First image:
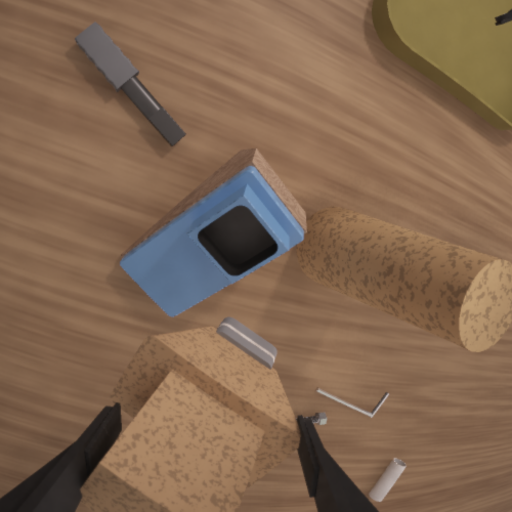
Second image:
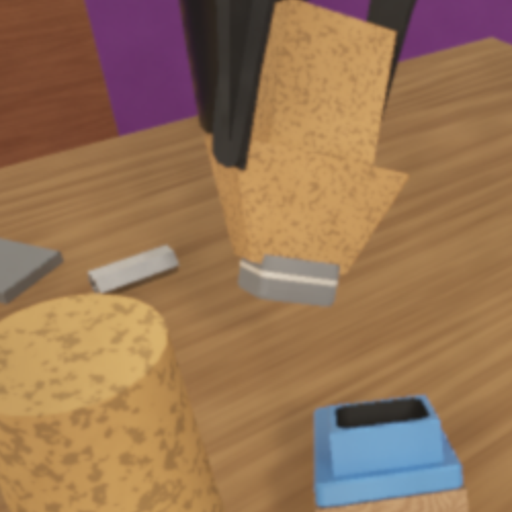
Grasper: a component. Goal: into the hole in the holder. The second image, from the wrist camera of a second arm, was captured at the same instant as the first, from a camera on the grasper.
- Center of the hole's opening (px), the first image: (237, 242)
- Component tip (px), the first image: (238, 351)
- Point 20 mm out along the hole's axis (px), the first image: (231, 265)
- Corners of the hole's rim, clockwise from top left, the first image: (193, 235), (243, 201), (282, 249), (232, 279)
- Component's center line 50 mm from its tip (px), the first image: (196, 429)
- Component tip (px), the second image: (285, 296)
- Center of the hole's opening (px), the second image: (381, 412)
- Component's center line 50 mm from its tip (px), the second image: (310, 143)
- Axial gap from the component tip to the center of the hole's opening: 39 mm
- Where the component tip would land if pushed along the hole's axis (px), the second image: (297, 410)
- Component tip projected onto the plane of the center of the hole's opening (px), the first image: (247, 296)
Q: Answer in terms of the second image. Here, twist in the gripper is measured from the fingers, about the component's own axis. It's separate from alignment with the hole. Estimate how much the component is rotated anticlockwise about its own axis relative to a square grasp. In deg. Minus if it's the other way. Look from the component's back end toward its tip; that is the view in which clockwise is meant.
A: -30
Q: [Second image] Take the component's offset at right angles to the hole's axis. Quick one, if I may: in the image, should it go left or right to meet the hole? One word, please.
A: right
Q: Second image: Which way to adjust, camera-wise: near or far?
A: Near.
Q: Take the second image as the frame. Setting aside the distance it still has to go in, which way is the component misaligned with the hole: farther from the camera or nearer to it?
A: Farther
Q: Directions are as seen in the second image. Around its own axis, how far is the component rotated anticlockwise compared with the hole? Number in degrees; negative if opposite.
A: 21
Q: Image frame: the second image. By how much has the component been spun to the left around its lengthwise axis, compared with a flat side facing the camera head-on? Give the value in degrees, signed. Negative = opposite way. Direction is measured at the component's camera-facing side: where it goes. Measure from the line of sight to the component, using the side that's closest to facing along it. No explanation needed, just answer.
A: -20
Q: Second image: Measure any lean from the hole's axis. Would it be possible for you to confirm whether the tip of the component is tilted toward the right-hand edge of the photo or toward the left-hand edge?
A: It is tilted toward the left-hand edge.
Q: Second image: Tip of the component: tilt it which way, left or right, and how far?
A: 15° to the right
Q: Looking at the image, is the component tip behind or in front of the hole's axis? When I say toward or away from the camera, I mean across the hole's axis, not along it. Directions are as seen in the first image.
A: Behind
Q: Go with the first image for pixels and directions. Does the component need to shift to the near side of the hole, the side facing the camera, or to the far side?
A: near
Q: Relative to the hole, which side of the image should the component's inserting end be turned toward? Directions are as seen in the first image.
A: Left
